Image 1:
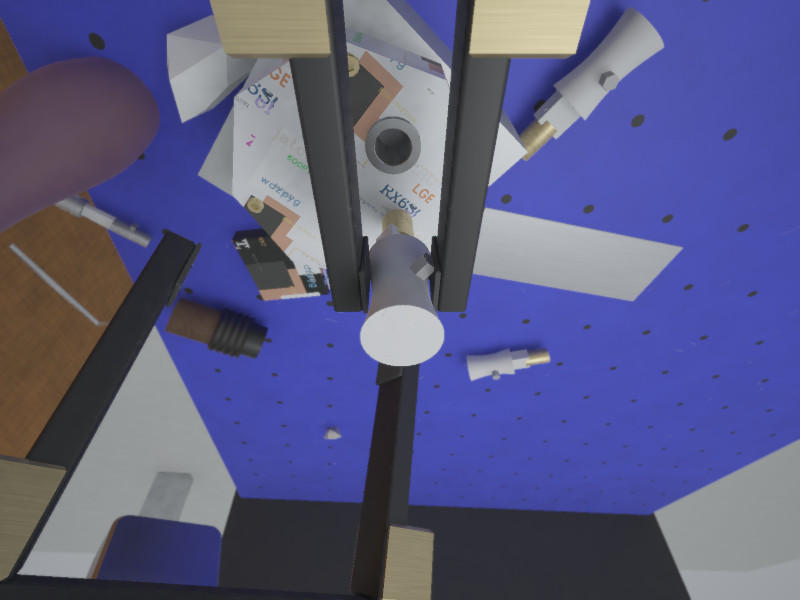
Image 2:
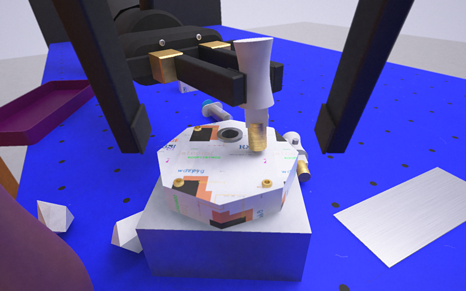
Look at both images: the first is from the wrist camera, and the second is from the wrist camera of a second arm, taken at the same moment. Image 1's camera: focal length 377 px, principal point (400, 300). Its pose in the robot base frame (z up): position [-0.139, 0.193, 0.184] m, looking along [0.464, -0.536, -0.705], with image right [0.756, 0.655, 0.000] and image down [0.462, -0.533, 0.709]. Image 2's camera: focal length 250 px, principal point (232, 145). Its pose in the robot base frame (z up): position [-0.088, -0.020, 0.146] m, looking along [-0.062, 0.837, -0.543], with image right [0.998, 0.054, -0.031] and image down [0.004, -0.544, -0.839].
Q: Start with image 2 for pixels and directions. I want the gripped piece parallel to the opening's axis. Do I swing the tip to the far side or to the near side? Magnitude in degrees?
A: 6 deg to the far side
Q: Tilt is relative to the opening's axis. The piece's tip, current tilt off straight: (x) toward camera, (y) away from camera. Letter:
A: x
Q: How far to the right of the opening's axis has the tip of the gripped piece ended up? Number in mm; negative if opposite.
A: 20.5
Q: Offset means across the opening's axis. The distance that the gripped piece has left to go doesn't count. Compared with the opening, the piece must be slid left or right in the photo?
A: Left
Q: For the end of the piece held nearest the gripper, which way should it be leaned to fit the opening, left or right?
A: right
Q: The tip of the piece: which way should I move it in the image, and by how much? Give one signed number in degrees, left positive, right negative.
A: 3°
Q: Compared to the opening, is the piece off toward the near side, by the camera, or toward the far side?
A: Toward the near side, 22.8 mm.
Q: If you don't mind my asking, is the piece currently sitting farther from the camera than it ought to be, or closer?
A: closer
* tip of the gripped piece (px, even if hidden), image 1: (397, 222)
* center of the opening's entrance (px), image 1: (393, 147)
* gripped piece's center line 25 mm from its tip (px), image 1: (398, 253)
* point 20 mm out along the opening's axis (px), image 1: (392, 173)
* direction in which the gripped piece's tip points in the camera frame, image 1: [-0.03, -0.62, 0.79]
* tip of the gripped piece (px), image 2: (257, 147)
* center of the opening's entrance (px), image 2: (229, 133)
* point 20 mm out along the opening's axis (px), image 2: (228, 110)
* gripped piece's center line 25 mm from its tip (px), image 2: (256, 113)
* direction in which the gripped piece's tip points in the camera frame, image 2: [0.08, 0.89, 0.45]
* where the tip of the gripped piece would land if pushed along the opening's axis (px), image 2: (257, 149)
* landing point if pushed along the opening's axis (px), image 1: (397, 219)
